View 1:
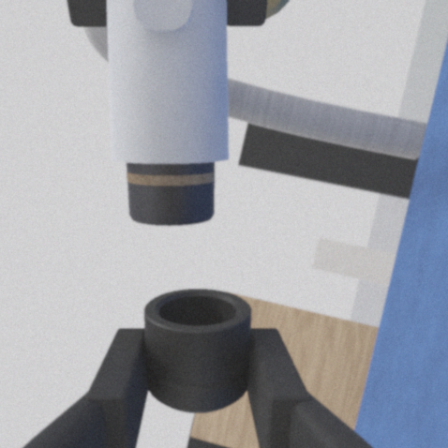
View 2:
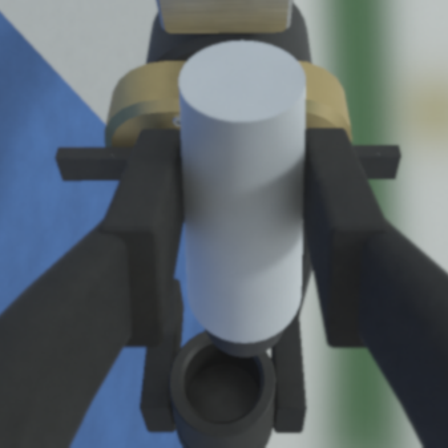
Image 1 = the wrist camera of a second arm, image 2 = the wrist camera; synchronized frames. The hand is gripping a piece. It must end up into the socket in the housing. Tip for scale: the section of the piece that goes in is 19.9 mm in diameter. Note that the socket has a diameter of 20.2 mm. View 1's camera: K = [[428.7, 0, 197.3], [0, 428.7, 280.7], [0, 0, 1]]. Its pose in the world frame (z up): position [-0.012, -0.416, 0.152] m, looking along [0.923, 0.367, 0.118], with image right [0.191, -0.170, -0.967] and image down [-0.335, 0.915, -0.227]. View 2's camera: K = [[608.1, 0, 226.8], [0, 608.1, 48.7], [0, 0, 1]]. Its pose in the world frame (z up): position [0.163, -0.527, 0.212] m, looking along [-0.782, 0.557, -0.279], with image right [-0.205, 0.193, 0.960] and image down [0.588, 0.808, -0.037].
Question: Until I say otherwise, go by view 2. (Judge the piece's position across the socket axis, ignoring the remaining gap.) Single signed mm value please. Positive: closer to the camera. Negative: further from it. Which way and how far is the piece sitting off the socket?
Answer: -2.6

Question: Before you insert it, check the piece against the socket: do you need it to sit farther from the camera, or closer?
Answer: Closer
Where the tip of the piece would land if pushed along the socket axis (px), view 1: (174, 311)
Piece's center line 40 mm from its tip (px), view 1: (167, 21)
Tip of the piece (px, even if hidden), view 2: (244, 317)
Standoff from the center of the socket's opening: 24.2 mm
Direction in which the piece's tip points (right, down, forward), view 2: [0.02, 0.80, 0.60]
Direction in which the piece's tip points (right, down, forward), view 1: [0.00, 0.94, 0.34]
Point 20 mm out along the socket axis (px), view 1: (197, 231)
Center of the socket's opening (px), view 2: (222, 377)

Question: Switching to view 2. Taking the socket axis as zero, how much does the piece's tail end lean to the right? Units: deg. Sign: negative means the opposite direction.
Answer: 0
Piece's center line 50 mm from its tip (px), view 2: (243, 178)
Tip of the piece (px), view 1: (172, 217)
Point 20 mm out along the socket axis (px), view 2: (219, 338)
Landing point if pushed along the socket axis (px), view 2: (245, 366)
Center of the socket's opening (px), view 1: (197, 307)

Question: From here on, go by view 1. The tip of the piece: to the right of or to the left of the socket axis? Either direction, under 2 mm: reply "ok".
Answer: Left

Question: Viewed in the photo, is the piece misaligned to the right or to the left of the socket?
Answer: Left
